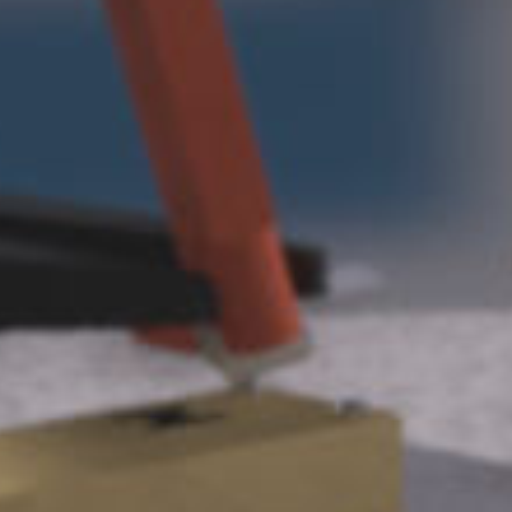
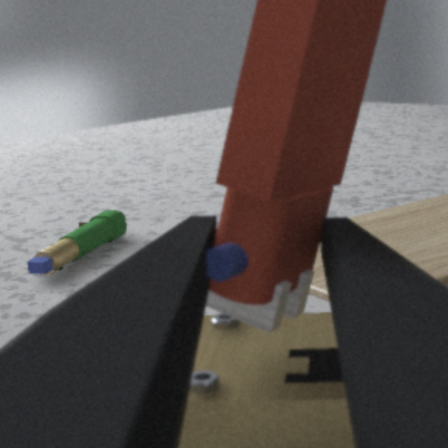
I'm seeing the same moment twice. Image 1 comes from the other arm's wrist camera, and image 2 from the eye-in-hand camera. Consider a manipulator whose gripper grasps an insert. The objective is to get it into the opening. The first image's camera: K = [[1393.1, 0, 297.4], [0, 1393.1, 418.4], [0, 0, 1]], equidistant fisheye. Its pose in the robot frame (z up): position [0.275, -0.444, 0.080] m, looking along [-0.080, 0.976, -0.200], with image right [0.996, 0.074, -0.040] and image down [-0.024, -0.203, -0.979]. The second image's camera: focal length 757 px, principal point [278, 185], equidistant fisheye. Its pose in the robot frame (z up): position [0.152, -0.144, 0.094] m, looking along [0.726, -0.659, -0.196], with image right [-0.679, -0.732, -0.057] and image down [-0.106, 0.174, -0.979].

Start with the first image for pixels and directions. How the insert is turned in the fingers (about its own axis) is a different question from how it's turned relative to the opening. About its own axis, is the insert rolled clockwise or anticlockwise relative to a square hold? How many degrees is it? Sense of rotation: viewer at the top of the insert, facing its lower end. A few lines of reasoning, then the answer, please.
Across its lower end, its midline runs from [219, 374] to [297, 346]
Square in the fingers, that would run from [228, 378] to [288, 343]
So it's rolled about 26° clockwise
Answer: 26 degrees clockwise
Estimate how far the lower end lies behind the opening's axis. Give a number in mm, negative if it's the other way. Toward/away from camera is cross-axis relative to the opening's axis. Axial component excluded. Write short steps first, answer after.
The first image: lower end at [259, 360], opening at [167, 417]
The second image: lower end at [253, 310], opening at [327, 364]
Let g be the gap along the axis, d the offset away from the first image's camera, and s the offset to the right in the first image
s ≈ 14.9 mm
In the first image it looks 8.1 mm out along the axis: 0.98 g + 0.19 d - 0.01 s = 8.1
In the second image it looks -13.1 mm across the axis (right is positive): -0.59 d - 0.81 s = -13.1
Solving: g = 8.1 mm, d = 1.7 mm
Answer: 1.7
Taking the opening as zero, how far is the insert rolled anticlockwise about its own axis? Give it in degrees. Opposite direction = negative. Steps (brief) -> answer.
Across its lower end, its midline runs from [219, 374] to [297, 346]
Matched to the opening, that would run from [226, 378] to [290, 343]
So it's rolled about 22° clockwise
Answer: -22
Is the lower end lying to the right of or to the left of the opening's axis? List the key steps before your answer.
Lower end at [259, 360], opening at [167, 417]
Gap along the axis ≈ 8.0 mm
Pushed straight in, it lands at [261, 410]
Its miss has a component of 94.0 px to the right
Scale that way ≈ 6.3 px/mm
Offset = 94.0 / 6.3 = 14.9 mm
Answer: Right
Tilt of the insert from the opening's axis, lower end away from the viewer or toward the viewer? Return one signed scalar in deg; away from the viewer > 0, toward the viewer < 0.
10
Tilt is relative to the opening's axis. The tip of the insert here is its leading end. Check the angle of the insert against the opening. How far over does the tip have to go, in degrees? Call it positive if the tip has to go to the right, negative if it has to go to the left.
-13°
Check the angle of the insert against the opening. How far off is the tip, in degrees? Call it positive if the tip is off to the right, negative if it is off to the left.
+13°
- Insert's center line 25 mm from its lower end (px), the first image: [216, 212]
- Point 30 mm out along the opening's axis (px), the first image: [157, 227]
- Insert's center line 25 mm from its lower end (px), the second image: [285, 179]
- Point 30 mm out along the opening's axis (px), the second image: [320, 197]
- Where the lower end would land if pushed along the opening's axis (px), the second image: [256, 350]
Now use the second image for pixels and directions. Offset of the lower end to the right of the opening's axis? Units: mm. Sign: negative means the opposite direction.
-12.7
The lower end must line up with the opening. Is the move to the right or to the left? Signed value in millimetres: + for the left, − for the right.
-12.7
